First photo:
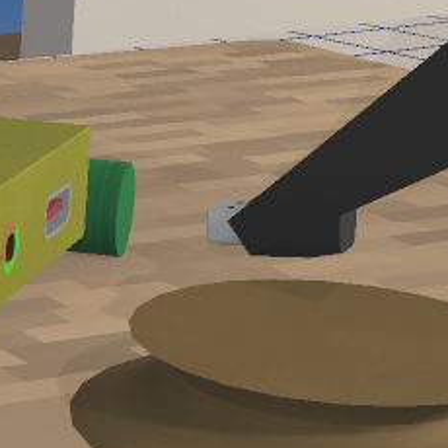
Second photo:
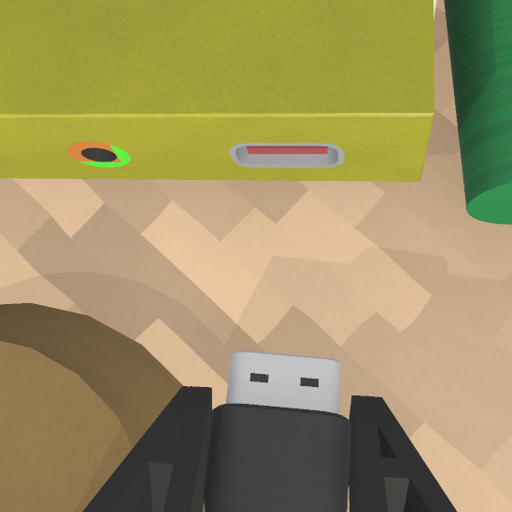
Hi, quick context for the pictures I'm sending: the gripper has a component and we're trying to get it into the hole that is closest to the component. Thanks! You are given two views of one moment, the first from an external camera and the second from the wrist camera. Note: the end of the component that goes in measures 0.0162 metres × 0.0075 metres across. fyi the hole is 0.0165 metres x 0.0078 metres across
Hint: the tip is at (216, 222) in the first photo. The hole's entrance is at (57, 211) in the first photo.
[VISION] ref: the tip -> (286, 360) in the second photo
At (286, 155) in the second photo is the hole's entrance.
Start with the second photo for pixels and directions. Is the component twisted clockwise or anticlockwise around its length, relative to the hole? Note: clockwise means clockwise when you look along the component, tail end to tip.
Clockwise
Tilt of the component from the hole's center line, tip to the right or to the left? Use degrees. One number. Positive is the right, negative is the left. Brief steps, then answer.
Tip at (286, 360)
20 mm back along its center line: (274, 500)
If it were straight, that would be at (279, 501)
The difference has a component of 4.6 px to the left
At about 7.16 px/mm, that's 4.6 / 7.16 = 0.6 mm
Its tail end leans asin(0.6 / 20) = 2° that way, so its tip points to the right
Answer: +2
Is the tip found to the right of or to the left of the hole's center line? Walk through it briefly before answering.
Tip at (286, 360), hole at (286, 155)
Gap along the axis ≈ 33.7 mm
Pushed straight in, it lands at (295, 152)
Its miss has a component of 8.8 px to the right
Scale that way ≈ 6.2 px/mm
Offset = 8.8 / 6.2 = 1.4 mm
Answer: Right
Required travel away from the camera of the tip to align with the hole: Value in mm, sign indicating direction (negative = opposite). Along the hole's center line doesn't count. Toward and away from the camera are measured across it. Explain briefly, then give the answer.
The second photo: tip at (286, 360), hole at (286, 155)
The first photo: tip at (216, 222), hole at (57, 211)
Let g be the gap along the axis, d the offset away from the second photo's camera, and s the offset to the right in the second photo
s ≈ 1.4 mm
In the second photo it looks 30.3 mm out along the axis: 0.92 g + 0.4 d = 30.3
In the first photo it looks -1.6 mm across the axis (down is positive): 0.99 d - 0.17 s = -1.6
Solving: g = 33.5 mm, d = -1.4 mm
Answer: +1.4
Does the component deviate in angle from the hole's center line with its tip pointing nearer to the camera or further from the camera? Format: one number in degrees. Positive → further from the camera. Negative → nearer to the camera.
+6
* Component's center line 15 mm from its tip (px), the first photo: (290, 224)
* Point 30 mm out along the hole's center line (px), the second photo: (277, 337)
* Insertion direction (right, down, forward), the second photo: [0.06, -0.95, 0.30]
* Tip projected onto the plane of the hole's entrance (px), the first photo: (60, 204)
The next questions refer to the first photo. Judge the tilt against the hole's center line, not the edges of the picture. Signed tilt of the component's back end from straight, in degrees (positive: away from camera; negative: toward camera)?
-3°
